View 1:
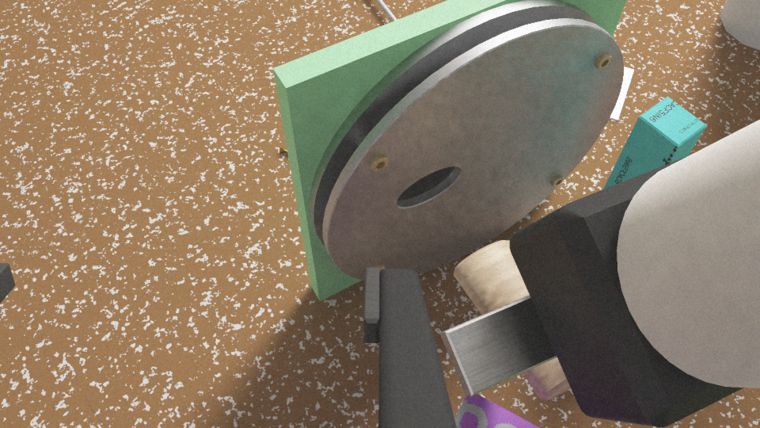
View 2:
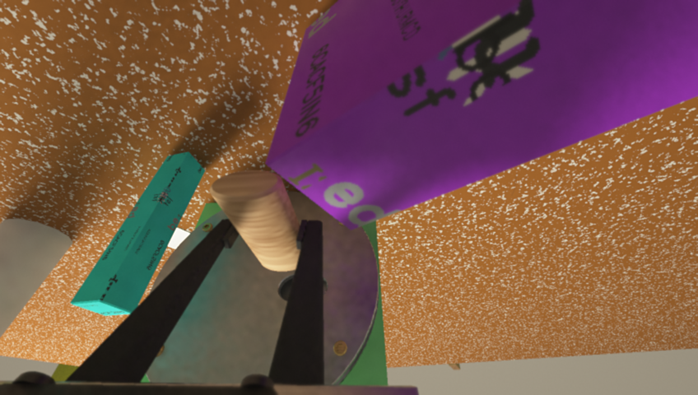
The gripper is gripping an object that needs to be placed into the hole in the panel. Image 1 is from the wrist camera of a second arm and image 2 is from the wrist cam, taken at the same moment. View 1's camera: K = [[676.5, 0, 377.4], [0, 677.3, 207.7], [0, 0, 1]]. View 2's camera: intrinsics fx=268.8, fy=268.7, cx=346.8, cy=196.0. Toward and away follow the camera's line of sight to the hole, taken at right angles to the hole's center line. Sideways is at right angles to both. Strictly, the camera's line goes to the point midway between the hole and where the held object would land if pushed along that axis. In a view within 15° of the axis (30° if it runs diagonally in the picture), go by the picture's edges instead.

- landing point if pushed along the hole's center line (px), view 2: [301, 285]
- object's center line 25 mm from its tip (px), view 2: [269, 228]

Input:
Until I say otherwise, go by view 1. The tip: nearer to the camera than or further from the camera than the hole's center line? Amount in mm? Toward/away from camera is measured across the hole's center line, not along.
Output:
1 mm further
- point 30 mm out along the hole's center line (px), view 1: [475, 249]

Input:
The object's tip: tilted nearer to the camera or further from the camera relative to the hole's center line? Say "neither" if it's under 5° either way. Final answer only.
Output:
neither
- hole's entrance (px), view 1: [429, 187]
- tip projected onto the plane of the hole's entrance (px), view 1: [430, 188]
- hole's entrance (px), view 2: [302, 287]
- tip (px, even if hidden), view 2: [286, 258]

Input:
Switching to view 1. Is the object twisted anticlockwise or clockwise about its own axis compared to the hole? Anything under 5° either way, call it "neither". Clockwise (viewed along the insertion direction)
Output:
neither
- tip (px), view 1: [480, 255]
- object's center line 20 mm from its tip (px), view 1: [514, 301]

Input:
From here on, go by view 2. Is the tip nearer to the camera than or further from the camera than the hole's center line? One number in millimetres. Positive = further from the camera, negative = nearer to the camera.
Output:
1
